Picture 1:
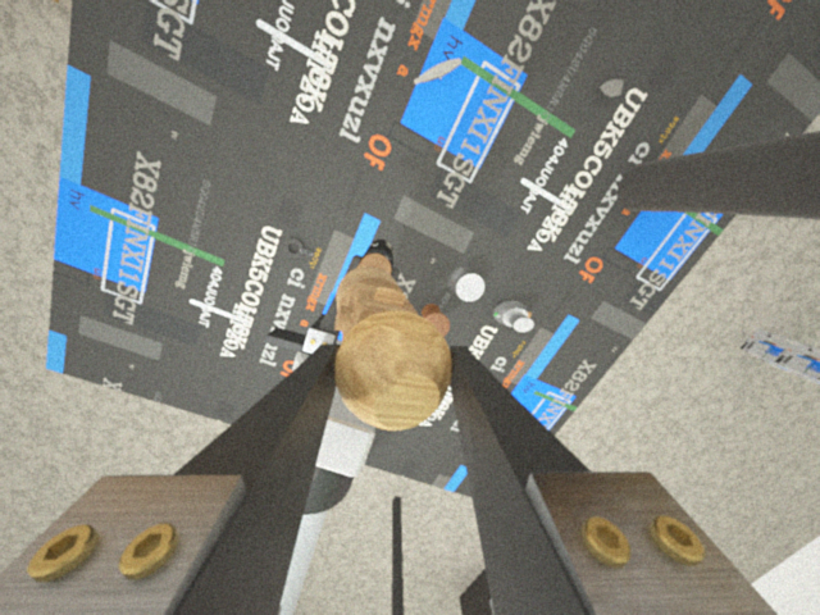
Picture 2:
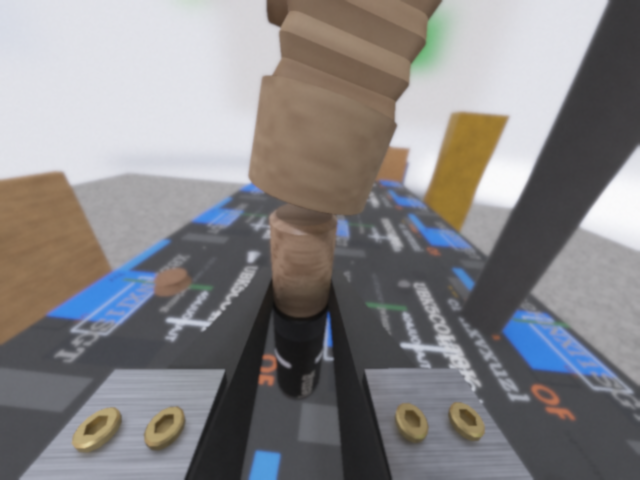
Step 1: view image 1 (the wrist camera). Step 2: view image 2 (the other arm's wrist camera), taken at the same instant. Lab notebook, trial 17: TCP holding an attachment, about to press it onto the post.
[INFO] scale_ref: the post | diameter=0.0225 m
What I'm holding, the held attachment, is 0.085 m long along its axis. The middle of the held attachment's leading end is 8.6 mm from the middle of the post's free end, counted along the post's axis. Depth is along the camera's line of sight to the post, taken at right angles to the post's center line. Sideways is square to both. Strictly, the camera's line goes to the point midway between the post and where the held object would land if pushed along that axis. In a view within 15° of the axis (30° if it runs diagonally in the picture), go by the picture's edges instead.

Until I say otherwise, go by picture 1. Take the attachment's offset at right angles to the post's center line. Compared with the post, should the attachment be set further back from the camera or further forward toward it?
Further forward
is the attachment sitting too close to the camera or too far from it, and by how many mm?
too far from the camera, 3.4 mm
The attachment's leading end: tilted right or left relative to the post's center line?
left
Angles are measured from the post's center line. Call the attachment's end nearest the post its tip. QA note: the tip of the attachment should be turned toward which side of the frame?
Right
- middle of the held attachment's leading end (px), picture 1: [368, 295]
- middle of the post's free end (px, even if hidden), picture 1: [369, 285]
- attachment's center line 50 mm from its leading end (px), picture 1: [384, 340]
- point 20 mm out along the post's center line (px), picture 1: [365, 297]
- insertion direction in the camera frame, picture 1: [-0.04, -0.38, 0.93]
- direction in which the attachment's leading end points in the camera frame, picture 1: [-0.26, -0.38, 0.89]
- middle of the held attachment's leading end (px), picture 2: [308, 190]
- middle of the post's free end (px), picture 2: [304, 212]
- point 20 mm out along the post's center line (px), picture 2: [306, 146]
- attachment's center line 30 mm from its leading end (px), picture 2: [342, 65]
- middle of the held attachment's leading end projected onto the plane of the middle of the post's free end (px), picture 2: [306, 217]
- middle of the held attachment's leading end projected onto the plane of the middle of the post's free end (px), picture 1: [369, 290]
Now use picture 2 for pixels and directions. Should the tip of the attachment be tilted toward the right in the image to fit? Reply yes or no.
yes
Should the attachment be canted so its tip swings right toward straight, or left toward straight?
Right
